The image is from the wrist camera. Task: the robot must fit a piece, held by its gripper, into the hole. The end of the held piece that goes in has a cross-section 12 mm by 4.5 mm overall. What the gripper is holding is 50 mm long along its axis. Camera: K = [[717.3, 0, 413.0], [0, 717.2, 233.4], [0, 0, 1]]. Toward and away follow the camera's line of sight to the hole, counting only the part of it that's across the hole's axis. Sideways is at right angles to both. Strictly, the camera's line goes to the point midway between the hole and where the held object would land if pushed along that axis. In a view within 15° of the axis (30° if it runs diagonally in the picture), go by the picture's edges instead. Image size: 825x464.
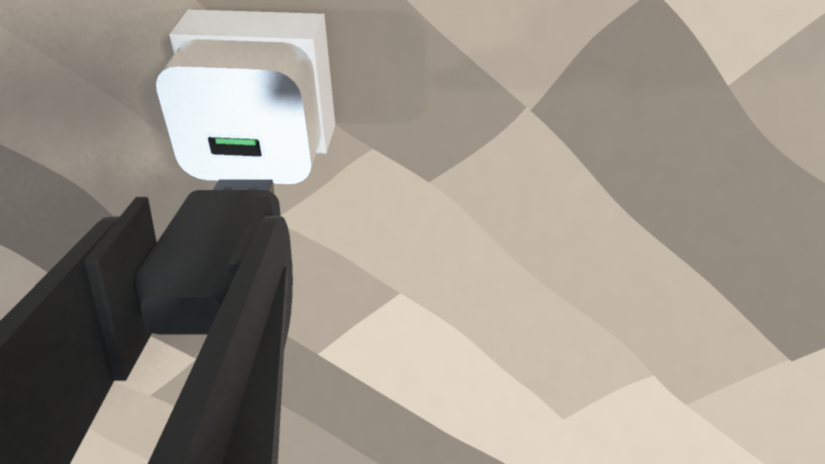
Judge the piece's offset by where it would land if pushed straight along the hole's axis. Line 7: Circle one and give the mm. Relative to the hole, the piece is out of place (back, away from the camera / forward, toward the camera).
Forward, toward the camera, 5.7 mm
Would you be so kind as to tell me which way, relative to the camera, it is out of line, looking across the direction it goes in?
Toward the camera
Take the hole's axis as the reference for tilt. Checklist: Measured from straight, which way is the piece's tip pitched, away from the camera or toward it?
The tip is pitched 15° away from the camera.
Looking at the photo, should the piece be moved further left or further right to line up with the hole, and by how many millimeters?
Further left, 6.3 mm
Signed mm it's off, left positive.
-6.3 mm
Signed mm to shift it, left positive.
6.3 mm
